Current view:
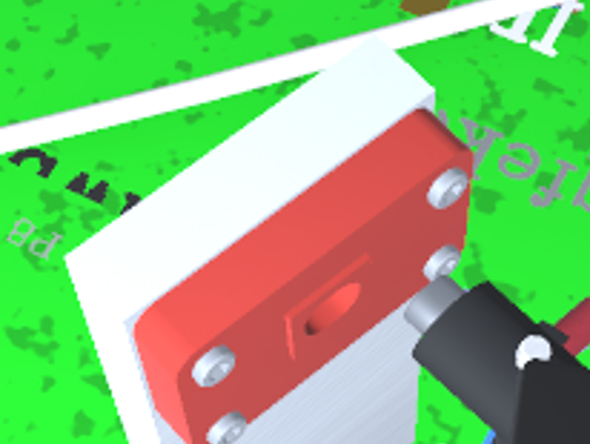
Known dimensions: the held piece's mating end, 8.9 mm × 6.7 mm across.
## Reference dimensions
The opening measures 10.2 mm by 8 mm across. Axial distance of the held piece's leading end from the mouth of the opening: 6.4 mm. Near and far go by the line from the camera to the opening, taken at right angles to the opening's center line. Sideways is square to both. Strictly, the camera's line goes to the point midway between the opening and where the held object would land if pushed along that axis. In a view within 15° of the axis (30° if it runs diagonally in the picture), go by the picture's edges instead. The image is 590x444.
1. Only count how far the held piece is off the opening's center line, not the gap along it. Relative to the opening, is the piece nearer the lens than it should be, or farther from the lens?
Farther
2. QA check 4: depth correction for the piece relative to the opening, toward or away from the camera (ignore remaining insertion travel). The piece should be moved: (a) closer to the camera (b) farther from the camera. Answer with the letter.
a
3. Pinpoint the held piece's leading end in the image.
(425, 296)
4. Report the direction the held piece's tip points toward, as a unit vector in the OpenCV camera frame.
[-0.71, -0.66, 0.24]
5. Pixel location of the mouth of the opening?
(332, 309)
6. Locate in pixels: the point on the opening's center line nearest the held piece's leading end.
(362, 340)
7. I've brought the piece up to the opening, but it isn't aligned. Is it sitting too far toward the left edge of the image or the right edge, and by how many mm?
The right edge, 10 mm
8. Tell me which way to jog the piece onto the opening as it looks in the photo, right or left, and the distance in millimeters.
Left, 10 millimeters
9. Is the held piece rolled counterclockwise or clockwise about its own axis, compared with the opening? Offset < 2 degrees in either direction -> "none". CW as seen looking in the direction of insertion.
Clockwise
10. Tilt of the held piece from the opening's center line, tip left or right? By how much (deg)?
Left, 3 degrees
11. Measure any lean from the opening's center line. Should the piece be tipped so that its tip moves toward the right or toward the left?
Its tip should move toward the right.
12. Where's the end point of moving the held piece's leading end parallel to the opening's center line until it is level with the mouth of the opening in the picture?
(394, 265)
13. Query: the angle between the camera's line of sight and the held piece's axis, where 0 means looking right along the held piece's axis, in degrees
75 degrees
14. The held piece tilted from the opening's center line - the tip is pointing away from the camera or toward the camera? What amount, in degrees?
Toward, 4 degrees
